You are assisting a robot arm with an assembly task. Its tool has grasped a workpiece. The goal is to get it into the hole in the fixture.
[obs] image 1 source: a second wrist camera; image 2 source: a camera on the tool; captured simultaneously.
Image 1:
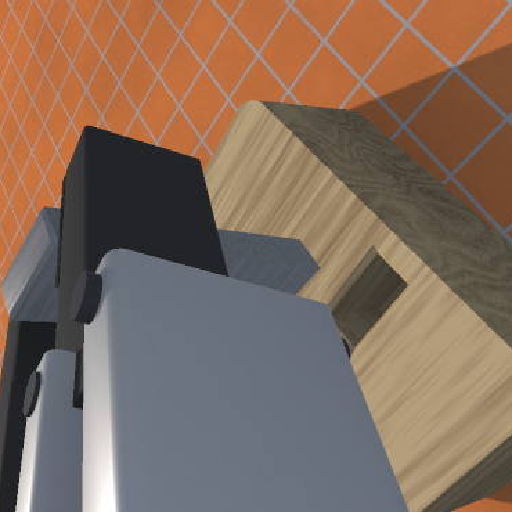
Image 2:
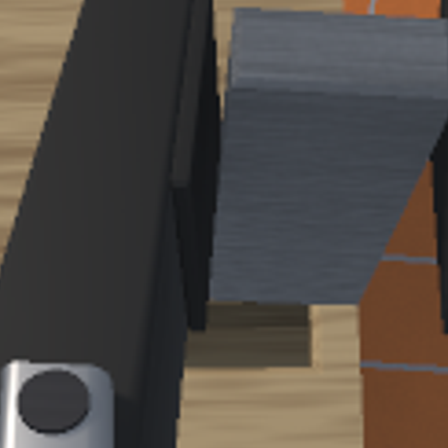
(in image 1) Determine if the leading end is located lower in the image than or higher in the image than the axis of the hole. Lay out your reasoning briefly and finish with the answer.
Leading end at (284, 285), hole at (362, 301)
Gap along the axis ≈ 26.6 mm
Pushed straight in, it lands at (372, 277)
Its miss has a component of 23.3 px up in the image
Scale that way ≈ 4.76 px/mm
Offset = 23.3 / 4.76 = 4.9 mm
Answer: higher
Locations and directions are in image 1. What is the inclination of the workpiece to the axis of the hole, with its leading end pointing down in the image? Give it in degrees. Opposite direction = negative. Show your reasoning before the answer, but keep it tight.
Leading end at (284, 285)
50 mm back along its center line: (57, 267)
If it were straight, that would be at (56, 306)
The difference has a component of 38.5 px up in the image
At about 6.53 px/mm, that's 38.5 / 6.53 = 5.9 mm
Its back end leans asin(5.9 / 50) = 7° that way, so its leading end points down in the image
Answer: 7
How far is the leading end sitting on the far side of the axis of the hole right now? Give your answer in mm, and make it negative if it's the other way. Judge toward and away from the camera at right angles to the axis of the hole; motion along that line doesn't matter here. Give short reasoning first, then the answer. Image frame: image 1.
Leading end at (284, 285), hole at (362, 301)
Gap along the axis ≈ 26.6 mm
Pushed straight in, it lands at (372, 277)
Its miss has a component of 14.1 px closer to the camera
Scale that way ≈ 4.03 px/mm
Offset = 14.1 / 4.03 = 3.5 mm
Answer: -3.5
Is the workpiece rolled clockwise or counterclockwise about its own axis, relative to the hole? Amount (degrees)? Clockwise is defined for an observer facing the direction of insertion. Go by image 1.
3 degrees clockwise
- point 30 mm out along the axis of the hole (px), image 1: (262, 313)
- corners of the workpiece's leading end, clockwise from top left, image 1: (301, 244), (318, 267), (267, 324), (253, 301)
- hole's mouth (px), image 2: (239, 333)
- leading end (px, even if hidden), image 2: (282, 275)
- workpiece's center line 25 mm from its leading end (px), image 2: (304, 196)
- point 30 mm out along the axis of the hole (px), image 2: (232, 283)
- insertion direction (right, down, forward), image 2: [-0.02, 0.42, 0.91]
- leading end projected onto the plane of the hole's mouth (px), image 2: (281, 320)
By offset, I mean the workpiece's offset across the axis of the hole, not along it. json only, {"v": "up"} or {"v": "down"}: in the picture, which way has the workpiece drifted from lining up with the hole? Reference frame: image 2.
{"v": "up"}
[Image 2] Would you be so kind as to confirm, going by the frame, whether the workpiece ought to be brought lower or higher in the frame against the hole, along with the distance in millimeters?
Lower, 1.8 mm
